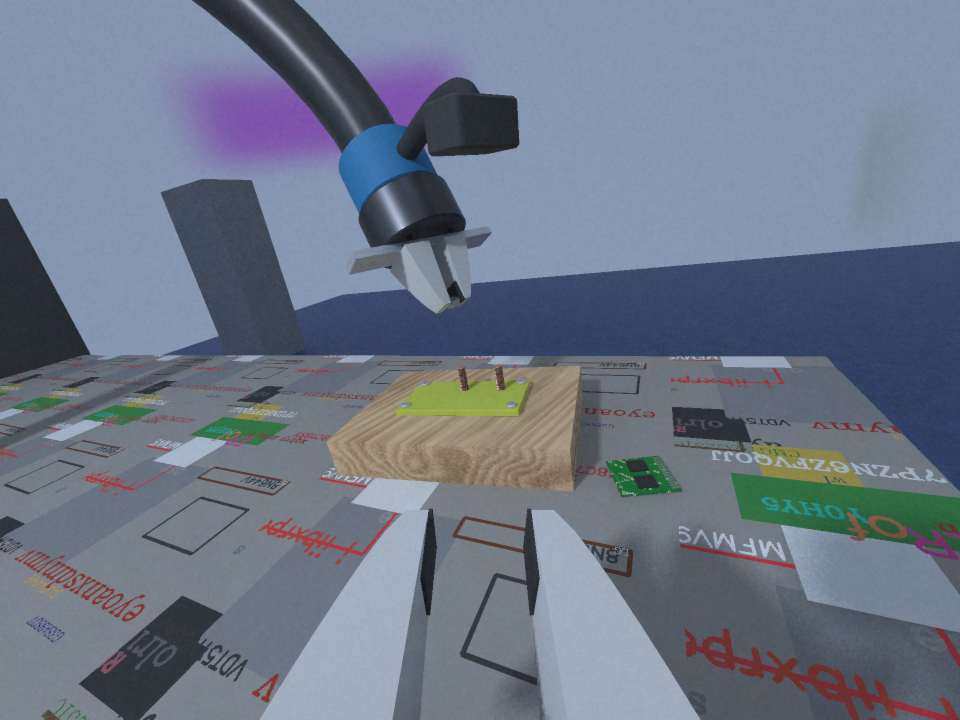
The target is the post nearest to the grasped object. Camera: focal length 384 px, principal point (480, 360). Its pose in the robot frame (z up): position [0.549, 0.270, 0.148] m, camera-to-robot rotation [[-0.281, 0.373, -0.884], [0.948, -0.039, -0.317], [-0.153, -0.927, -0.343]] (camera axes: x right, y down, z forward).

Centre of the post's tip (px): (460, 366)
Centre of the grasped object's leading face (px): (453, 305)
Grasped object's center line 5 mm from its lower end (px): (451, 299)
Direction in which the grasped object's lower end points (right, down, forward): [0.16, 0.88, 0.45]
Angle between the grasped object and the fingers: 34 degrees
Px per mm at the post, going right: 1.4
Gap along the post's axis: 44.2 mm
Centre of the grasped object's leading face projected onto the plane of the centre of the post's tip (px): (463, 364)

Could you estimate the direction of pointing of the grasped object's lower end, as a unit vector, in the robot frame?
[-0.11, -0.03, -0.99]

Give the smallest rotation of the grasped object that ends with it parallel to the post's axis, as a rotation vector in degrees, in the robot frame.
[1, -6, 0]

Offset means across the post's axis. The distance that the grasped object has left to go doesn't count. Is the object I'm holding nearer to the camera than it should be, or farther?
It's farther than it should be.

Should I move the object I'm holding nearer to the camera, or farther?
I should move it nearer.

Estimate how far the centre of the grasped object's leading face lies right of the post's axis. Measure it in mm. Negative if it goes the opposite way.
2.4

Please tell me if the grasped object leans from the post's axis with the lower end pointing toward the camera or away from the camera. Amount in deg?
Away, 6 degrees

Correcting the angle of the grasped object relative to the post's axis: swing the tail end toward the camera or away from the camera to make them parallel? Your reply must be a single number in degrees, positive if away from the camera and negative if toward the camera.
6

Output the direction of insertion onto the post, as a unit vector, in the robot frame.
[0.00, 0.00, -1.00]
